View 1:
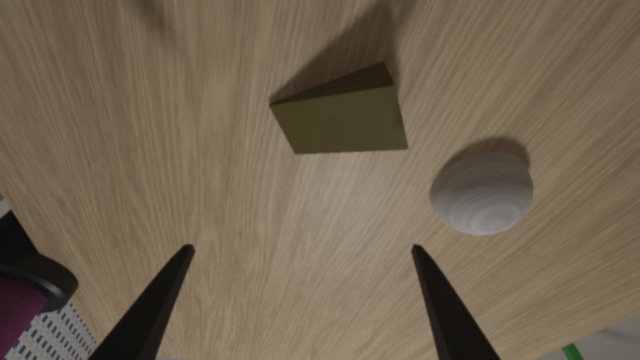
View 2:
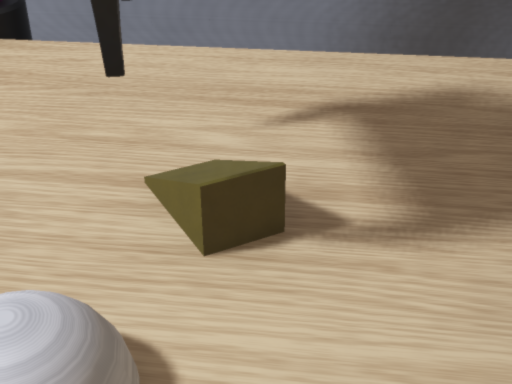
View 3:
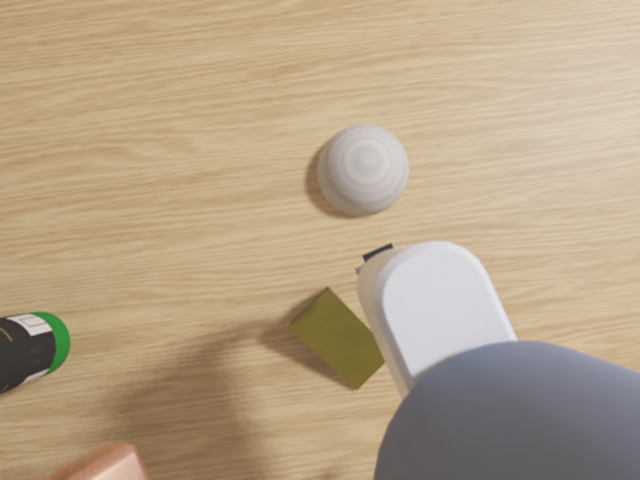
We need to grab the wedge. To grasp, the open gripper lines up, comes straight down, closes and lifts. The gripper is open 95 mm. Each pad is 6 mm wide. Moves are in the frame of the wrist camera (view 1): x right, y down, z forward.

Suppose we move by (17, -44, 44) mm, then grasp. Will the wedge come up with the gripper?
No.
